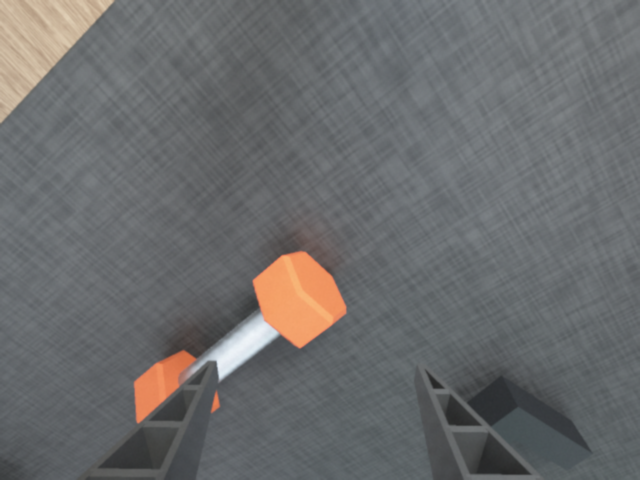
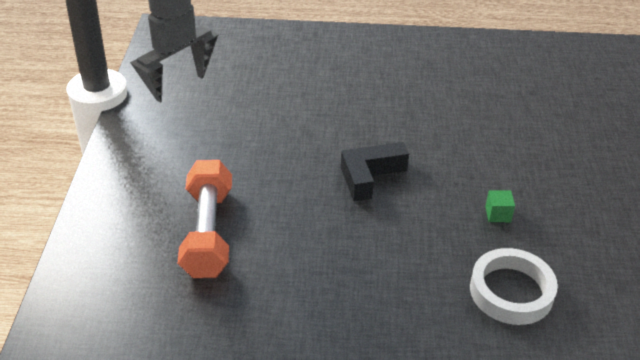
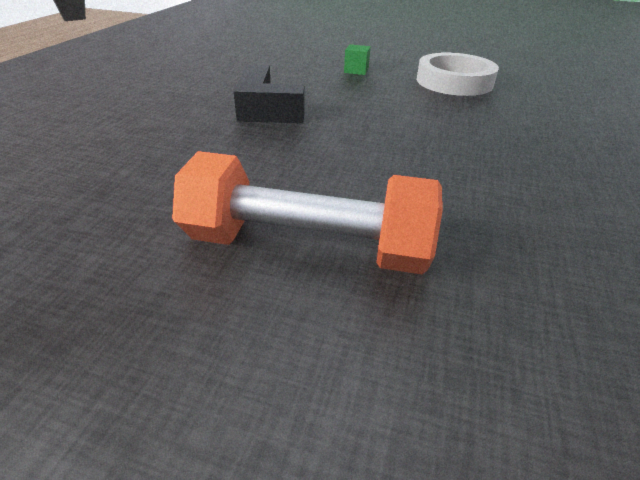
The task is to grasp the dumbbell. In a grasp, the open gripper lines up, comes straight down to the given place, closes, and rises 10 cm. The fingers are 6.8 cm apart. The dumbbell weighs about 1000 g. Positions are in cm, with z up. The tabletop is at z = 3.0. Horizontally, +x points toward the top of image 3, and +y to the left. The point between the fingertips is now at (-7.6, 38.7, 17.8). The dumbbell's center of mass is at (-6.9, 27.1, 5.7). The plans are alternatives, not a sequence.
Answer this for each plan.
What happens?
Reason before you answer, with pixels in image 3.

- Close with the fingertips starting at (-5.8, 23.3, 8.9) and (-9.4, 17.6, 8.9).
Open fingertips: (366, 161) and (471, 193)
Their height above the table: 5.9 cm
Way in: clear.
Between the pads: nothing. They close 0.6 cm short of it.
Answer: The fingers miss it, and close on air.

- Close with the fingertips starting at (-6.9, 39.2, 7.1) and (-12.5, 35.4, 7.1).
Open fingertips: (118, 189) and (151, 247)
Their height above the table: 4.1 cm
Way in: clear.
Between the pads: nothing. They close 2.5 cm to the side of it.
Answer: The fingers miss it, and close on air.

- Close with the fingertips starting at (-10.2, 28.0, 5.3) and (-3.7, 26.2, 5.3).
Open fingertips: (290, 247) and (321, 190)
Their height above the table: 2.3 cm
Way in: clear.
The fingers overlap it by 1.5 cm from their tips.
Width at the pads: 2.4 cm
Once gripped, the pads press on it about 5° from head-on.
Weight: about 1000 g
Center of mass: (307, 211), 0.2 cm horizontally from the middle of where it's gripped
The pads can hold that.
Answer: It's held firmly, and lifts cleanly.

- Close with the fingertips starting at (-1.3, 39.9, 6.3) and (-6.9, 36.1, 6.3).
Open fingertips: (140, 159) and (170, 201)
Their height above the table: 3.3 cm
Way in: a finger hits the dumbbell at (174, 188).
Answer: A finger hits the dumbbell on the way in.

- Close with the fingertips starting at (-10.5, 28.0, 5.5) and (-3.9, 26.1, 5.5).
Open fingertips: (290, 248) and (321, 190)
Their height above the table: 2.5 cm
Way in: clear.
The fingers overlap it by 1.4 cm from their tips.
Width at the pads: 2.4 cm
Once gripped, the pads press on it head-on.
Weight: about 1000 g
Center of mass: (307, 211), 0.1 cm horizontally from the middle of where it's gripped
The pads can hold that.
Answer: It's held firmly, and lifts cleanly.

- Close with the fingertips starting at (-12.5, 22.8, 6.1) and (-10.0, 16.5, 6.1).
Open fingertips: (381, 264) and (480, 239)
Their height above the table: 3.1 cm
Way in: clear.
The fingers overlap it by 0.7 cm from their tips.
They meet a corner or a slope.
That's too steep for friction to hold.
Answer: It slips out as the fingers close.
